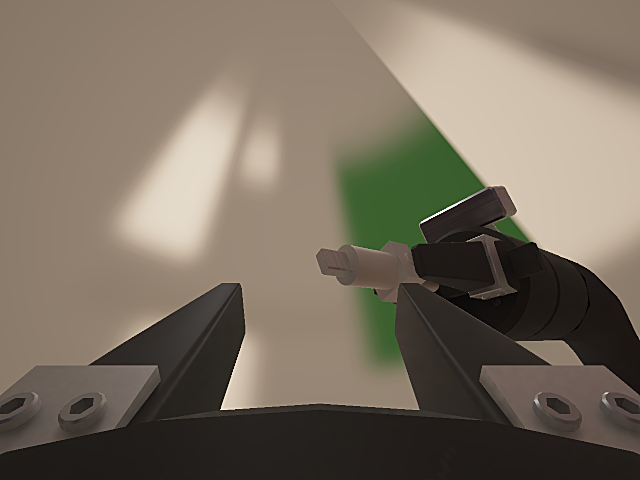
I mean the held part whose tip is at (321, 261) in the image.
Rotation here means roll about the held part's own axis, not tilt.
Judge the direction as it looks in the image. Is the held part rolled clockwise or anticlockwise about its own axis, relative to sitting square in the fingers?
Anticlockwise
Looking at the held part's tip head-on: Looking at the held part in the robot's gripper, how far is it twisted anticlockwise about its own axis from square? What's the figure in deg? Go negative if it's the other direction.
19
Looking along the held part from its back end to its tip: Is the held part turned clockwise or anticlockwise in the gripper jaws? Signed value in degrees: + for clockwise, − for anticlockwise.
19
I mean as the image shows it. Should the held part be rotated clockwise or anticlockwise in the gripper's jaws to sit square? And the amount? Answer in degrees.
19 degrees clockwise
